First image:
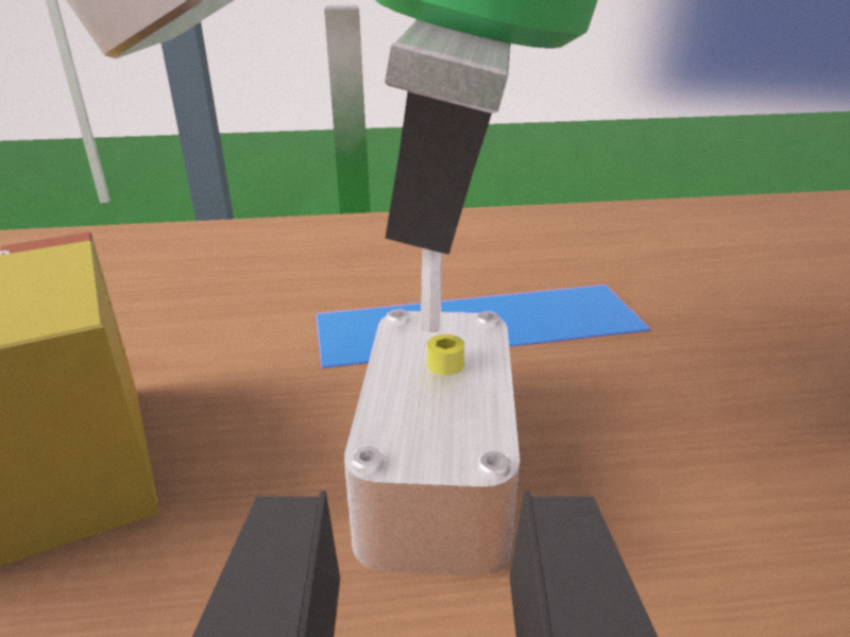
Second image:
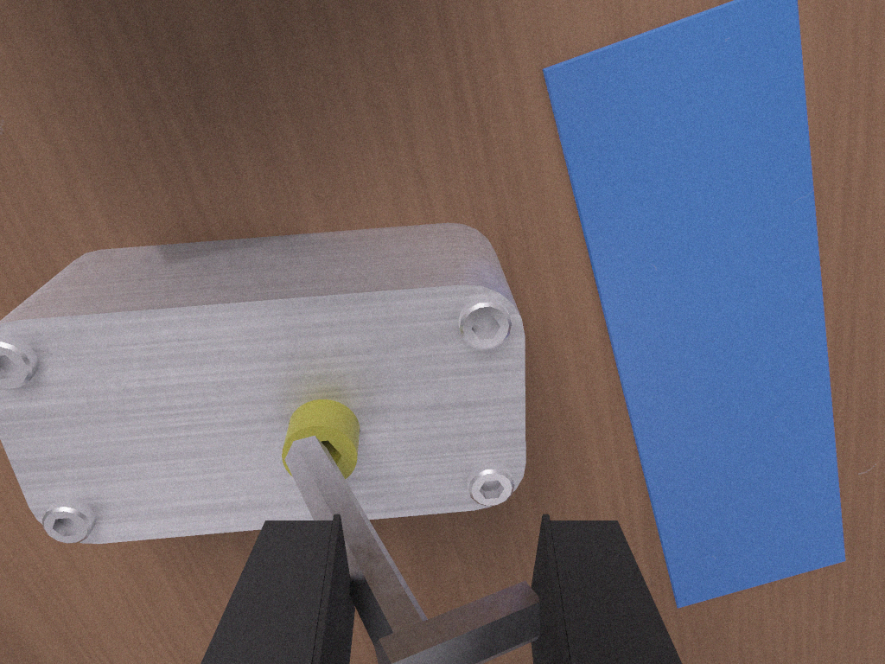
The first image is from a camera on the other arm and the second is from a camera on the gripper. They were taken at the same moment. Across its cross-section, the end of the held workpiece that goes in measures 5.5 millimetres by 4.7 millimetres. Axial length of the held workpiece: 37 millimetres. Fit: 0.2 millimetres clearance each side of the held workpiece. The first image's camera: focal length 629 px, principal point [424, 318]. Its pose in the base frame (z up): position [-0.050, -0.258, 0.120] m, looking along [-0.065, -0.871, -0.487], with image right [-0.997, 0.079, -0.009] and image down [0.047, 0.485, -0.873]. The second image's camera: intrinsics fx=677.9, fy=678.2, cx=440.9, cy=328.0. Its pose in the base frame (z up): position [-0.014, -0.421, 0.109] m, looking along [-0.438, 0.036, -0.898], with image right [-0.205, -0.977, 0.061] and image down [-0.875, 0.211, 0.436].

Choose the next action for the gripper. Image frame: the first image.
Swing the held workpiece's back end 23° toward the camera, pivoting on its leading end. Turn it 3° counterclockwise, as seen from its back end. Move the held workpiece 4 mm right and 1 mm away from the camera. Then slide it straight in.
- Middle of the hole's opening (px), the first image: [445, 343]
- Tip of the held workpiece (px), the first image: [430, 331]
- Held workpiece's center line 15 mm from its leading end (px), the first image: [431, 272]
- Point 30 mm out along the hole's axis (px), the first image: [446, 236]
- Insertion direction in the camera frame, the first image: [0.01, 0.87, 0.49]
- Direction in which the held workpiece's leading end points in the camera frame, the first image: [-0.02, 0.99, 0.11]
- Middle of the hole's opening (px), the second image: [319, 457]
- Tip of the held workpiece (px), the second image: [305, 452]
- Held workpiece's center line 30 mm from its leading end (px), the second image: [397, 625]
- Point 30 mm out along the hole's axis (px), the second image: [287, 648]
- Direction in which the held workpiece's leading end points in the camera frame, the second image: [-0.44, -0.37, 0.82]
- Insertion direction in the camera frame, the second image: [-0.06, -0.44, 0.90]
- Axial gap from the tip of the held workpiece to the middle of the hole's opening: 4 mm
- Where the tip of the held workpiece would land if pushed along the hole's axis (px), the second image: [309, 433]
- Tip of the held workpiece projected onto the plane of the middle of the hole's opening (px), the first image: [430, 344]
